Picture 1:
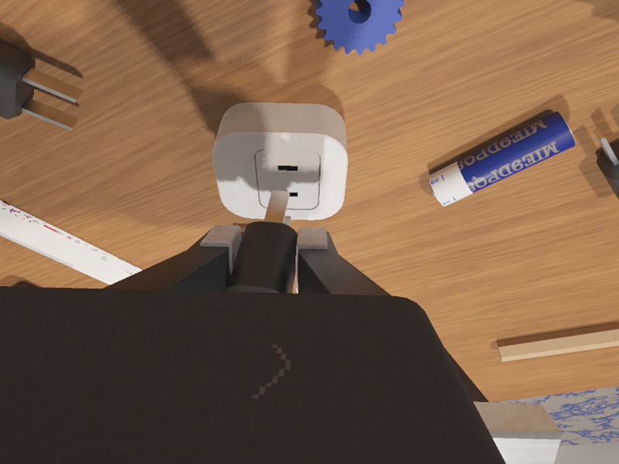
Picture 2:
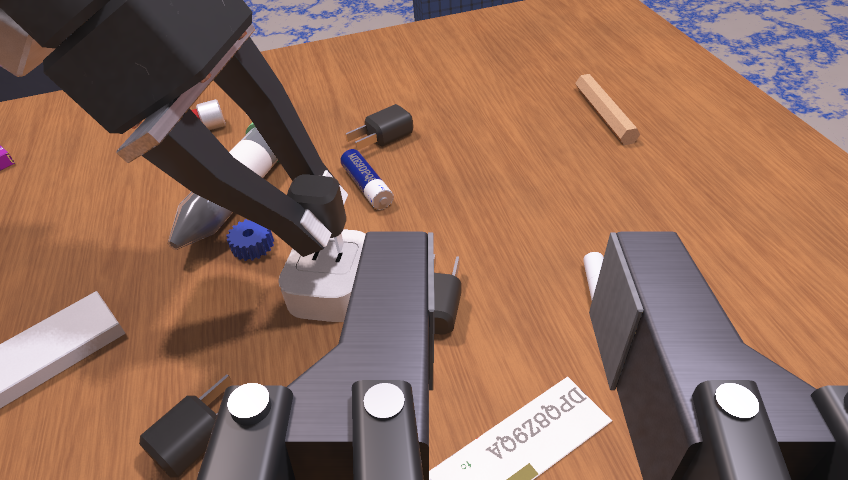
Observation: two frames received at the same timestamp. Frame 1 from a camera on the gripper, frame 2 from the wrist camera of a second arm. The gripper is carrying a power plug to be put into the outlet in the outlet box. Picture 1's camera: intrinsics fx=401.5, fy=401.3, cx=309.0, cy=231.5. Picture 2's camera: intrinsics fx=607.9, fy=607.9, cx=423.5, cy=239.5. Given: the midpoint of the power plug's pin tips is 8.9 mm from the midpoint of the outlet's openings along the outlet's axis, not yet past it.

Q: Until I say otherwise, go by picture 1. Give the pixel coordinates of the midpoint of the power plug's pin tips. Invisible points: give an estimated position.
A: (281,204)
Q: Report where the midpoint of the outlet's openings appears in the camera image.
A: (288,181)
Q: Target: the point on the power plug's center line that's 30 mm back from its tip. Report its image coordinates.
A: (265,272)
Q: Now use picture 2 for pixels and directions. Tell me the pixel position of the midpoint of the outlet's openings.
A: (327,256)
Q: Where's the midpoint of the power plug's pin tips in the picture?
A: (328,247)
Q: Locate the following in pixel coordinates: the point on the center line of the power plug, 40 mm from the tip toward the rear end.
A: (314,192)
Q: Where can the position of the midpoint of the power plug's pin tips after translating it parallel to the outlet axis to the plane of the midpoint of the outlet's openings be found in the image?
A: (332,259)
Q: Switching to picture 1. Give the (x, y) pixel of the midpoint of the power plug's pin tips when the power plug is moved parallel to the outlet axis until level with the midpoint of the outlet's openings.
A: (283,187)
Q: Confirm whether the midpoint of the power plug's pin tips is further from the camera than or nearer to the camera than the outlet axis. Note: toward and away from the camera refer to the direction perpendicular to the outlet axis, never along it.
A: further
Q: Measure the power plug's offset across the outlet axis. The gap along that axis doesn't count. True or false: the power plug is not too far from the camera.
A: False
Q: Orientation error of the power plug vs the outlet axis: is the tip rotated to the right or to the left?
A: right
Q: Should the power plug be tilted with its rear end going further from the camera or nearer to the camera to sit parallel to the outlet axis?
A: nearer
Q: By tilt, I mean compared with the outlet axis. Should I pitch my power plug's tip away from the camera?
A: Yes.
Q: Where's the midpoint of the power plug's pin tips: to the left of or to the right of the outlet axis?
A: left
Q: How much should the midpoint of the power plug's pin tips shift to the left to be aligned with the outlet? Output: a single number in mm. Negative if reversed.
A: -2
